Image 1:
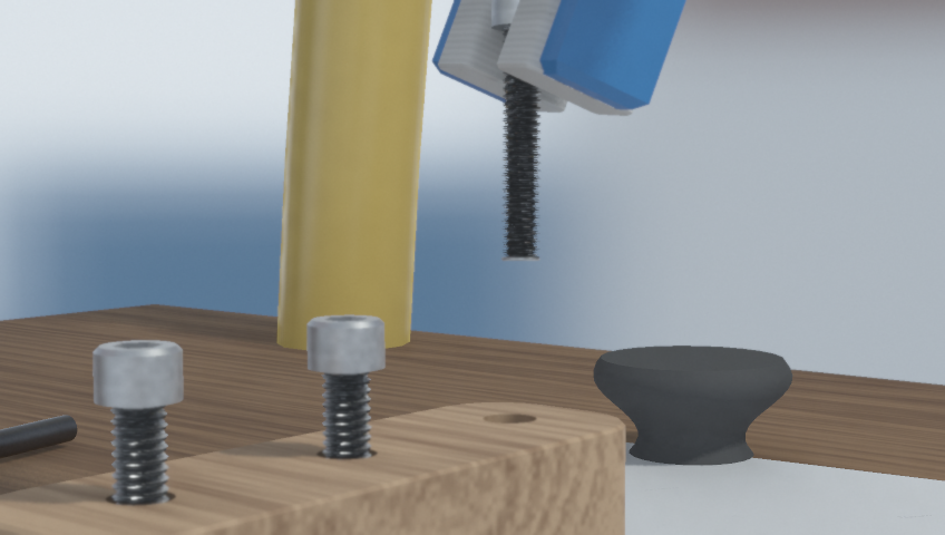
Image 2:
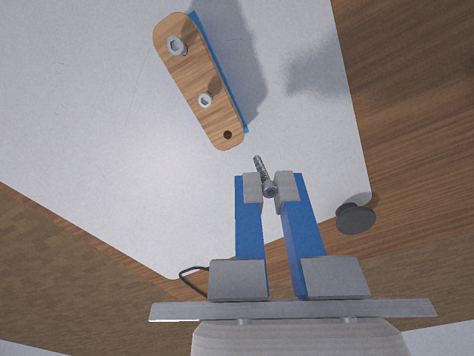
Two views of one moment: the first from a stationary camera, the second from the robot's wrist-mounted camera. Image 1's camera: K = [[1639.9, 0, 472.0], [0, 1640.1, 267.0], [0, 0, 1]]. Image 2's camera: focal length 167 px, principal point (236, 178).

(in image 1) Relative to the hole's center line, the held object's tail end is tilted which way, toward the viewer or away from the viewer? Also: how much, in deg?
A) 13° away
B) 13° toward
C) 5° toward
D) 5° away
D

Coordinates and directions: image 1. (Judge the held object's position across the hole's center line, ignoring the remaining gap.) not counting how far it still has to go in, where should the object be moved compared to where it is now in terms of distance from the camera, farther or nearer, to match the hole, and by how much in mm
nearer, 25.2 mm

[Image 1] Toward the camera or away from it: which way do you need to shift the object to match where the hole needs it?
Toward

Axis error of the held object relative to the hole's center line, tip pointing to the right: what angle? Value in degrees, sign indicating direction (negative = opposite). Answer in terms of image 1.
0
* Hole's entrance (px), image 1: (509, 418)
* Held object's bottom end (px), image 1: (520, 260)
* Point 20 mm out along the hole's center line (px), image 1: (509, 271)
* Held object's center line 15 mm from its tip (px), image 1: (521, 160)
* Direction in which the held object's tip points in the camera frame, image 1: [-0.01, 1.00, 0.00]
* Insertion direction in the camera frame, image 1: [0.00, 1.00, 0.08]
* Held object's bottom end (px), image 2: (256, 158)
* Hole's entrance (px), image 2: (227, 134)
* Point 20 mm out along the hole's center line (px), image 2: (227, 144)
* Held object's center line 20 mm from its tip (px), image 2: (262, 172)
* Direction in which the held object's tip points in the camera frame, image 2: [-0.10, -0.57, 0.81]
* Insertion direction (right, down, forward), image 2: [-0.03, -0.54, 0.84]
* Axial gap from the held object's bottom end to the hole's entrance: 19.3 mm
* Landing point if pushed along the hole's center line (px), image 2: (253, 148)
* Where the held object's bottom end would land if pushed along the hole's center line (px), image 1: (520, 389)
